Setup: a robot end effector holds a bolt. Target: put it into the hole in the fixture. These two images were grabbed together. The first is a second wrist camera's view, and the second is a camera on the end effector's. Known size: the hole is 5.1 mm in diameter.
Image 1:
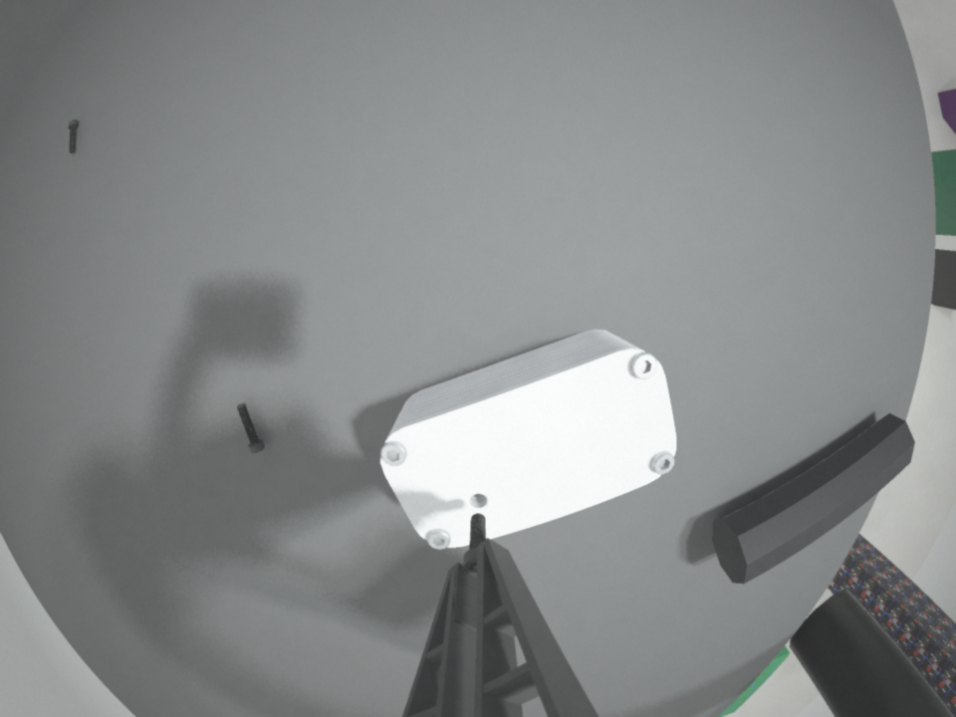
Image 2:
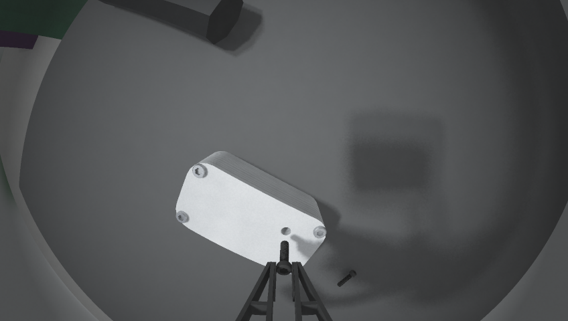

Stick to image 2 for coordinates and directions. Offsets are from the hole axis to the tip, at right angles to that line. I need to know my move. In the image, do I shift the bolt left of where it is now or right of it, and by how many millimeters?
Right of it, 1 mm
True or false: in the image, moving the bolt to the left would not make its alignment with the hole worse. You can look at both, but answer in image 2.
False
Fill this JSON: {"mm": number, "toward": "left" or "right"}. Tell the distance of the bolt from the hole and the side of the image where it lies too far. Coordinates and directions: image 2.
{"mm": 1, "toward": "left"}
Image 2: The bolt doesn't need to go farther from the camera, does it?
No, it doesn't.
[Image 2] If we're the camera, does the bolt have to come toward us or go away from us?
toward us
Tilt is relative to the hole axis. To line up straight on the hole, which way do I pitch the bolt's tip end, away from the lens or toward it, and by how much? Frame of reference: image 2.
Away from the lens, 2°
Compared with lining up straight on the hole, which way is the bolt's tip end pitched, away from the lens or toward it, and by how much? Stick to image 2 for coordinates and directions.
Toward the lens, 2°
